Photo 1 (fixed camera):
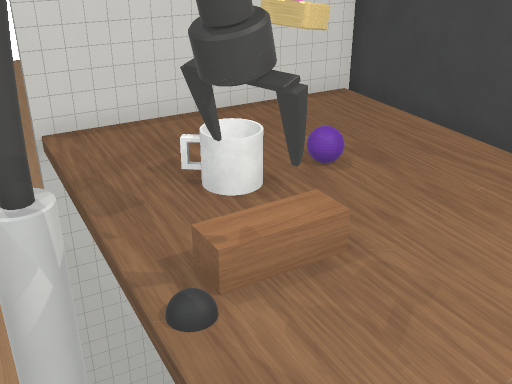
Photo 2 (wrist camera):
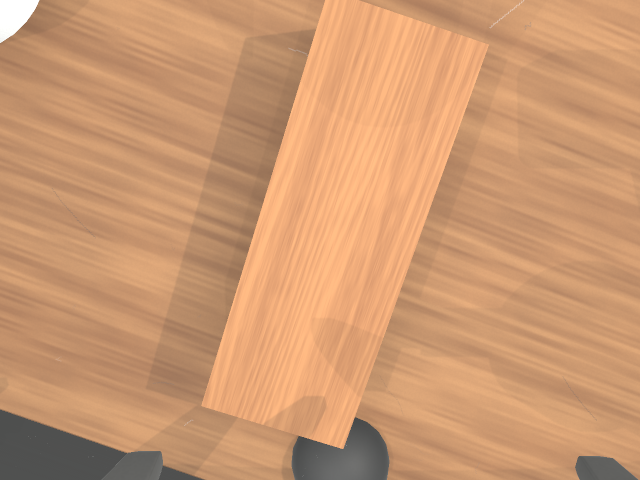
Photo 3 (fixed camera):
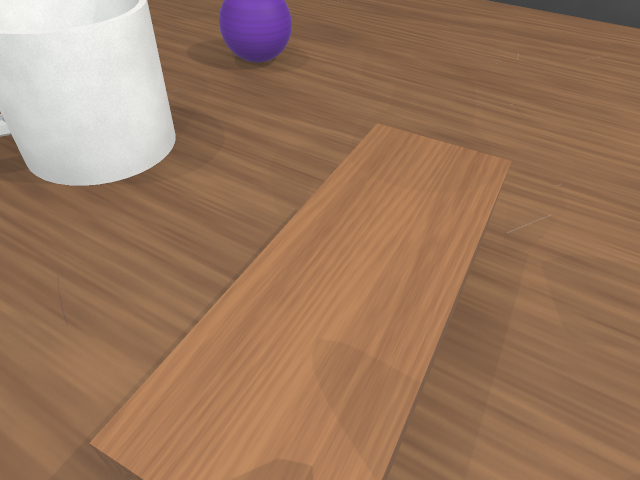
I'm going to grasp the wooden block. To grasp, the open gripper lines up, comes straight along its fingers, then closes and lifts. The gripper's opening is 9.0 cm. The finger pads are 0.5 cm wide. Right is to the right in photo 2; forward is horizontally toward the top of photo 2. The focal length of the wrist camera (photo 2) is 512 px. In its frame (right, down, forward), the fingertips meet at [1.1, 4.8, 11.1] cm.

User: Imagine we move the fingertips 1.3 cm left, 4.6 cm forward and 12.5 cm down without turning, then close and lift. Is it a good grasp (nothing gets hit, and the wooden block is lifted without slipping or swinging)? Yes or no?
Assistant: Yes

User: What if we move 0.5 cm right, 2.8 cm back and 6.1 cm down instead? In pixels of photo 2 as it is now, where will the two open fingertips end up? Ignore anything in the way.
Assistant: [236, 429] and [499, 432]

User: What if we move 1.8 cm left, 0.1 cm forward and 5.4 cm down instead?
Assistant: [158, 356] and [438, 359]
